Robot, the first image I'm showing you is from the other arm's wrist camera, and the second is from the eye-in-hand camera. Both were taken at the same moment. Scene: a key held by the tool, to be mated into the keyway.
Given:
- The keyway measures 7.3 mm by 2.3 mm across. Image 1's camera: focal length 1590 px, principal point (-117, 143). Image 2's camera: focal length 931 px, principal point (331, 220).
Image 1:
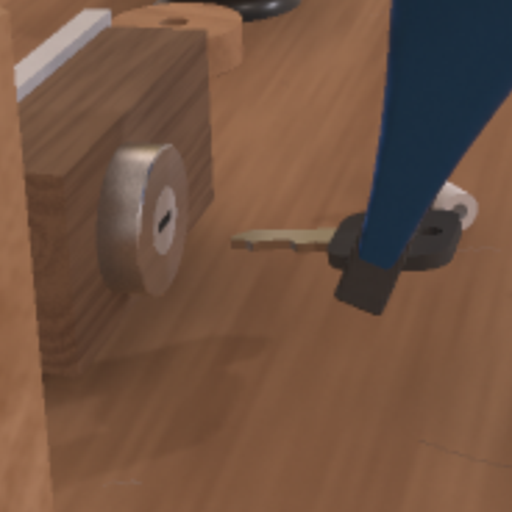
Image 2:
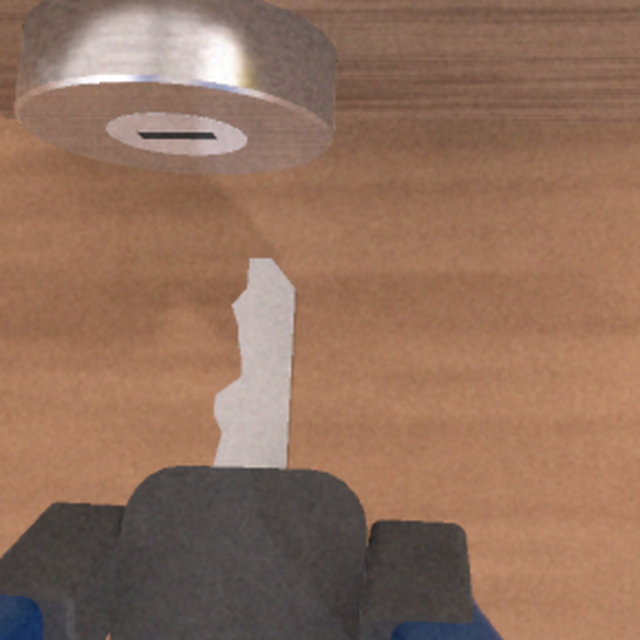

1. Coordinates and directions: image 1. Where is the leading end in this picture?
(232, 242)

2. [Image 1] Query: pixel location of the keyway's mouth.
(164, 221)

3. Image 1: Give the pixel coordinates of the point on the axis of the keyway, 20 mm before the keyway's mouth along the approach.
(269, 231)

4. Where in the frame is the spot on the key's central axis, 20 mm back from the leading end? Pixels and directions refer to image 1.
(337, 240)

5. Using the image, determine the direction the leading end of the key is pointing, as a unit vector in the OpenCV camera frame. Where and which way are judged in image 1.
[-0.87, 0.05, 0.50]

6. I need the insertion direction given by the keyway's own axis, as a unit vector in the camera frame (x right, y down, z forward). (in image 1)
[-0.88, -0.07, 0.47]

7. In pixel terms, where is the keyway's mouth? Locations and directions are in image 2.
(177, 135)

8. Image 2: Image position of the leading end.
(262, 261)

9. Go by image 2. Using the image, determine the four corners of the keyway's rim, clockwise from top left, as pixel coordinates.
(135, 131), (212, 131), (218, 139), (143, 138)

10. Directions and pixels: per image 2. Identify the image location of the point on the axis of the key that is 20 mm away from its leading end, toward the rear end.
(248, 474)

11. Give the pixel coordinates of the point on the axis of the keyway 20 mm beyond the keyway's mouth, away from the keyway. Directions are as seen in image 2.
(160, 351)

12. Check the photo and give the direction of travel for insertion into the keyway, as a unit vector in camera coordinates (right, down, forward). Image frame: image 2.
[0.04, -0.98, 0.21]

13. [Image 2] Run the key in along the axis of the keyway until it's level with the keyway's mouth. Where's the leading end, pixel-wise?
(268, 156)

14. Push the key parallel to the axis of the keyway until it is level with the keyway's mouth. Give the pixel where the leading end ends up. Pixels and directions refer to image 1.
(178, 236)

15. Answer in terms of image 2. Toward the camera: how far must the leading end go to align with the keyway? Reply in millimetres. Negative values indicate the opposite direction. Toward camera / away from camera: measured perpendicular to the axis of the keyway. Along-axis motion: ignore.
+4.7

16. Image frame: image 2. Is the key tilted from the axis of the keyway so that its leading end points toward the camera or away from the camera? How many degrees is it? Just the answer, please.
away, 7 degrees

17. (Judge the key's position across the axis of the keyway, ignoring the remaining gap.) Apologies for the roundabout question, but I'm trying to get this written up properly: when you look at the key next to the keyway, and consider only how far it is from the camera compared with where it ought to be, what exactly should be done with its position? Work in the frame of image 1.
Move it closer to the camera

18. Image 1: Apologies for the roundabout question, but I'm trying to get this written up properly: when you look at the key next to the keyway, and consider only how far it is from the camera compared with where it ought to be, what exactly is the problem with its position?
It's too far from the camera
